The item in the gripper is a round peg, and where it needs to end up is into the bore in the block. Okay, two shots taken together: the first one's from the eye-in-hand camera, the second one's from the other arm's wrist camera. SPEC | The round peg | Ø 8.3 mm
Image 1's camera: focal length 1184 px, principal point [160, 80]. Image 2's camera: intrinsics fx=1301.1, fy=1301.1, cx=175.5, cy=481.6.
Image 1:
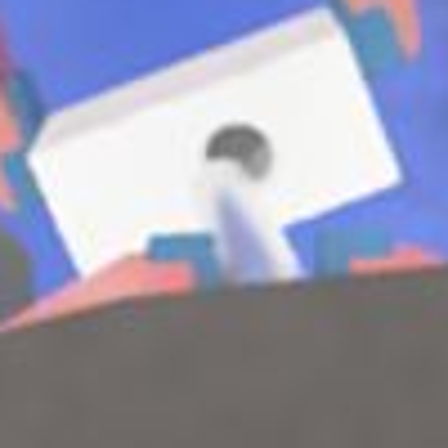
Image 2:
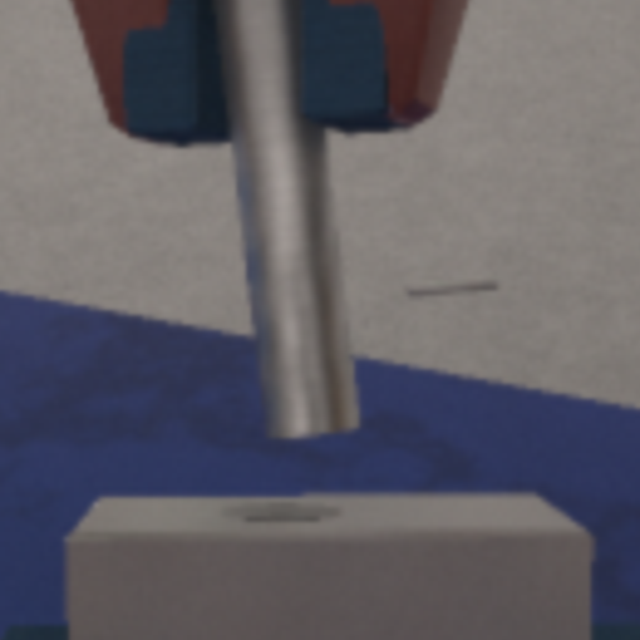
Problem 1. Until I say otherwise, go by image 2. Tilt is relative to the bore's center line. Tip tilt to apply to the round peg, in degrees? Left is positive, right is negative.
+6°
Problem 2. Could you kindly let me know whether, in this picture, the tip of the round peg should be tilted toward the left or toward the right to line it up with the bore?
The tip should be tilted toward the left.
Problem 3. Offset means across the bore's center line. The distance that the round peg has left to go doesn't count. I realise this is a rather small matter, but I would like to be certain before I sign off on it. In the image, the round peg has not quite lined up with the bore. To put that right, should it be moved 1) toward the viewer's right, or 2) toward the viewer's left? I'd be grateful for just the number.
2
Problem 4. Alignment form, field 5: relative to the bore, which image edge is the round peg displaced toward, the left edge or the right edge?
Right edge
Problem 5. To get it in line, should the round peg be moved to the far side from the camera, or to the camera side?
To the camera side, 1.3 mm.
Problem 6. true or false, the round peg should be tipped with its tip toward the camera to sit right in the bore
false
